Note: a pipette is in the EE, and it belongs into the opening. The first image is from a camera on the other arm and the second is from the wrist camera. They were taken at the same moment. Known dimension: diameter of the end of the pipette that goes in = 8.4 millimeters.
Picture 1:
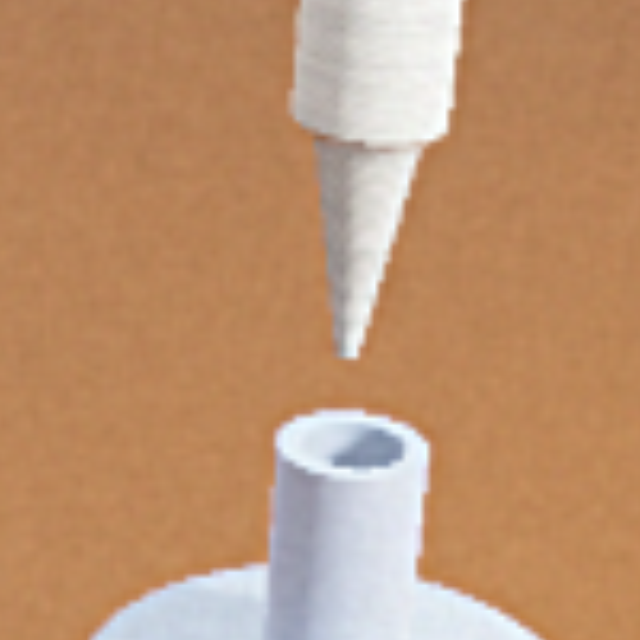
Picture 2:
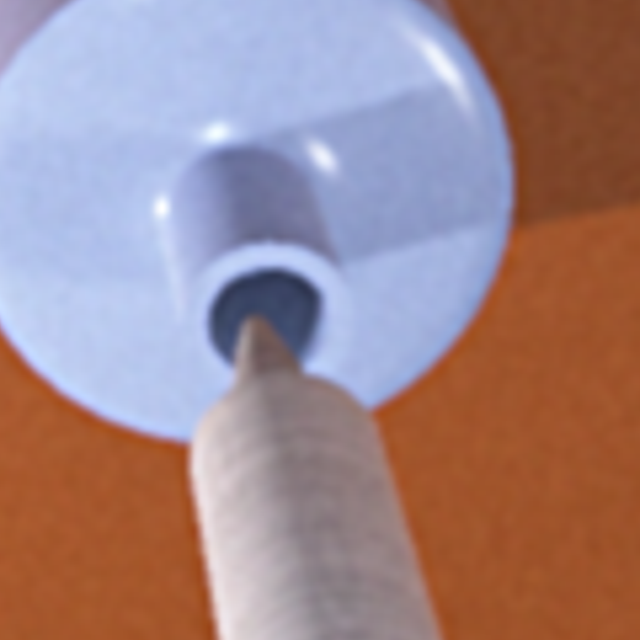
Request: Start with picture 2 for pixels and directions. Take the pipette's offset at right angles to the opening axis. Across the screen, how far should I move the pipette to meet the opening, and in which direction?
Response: 1 mm to the right
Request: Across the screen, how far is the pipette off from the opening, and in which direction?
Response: 1 mm to the left
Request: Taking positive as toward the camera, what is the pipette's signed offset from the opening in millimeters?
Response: +5 mm
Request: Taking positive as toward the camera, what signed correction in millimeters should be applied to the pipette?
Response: -5 mm
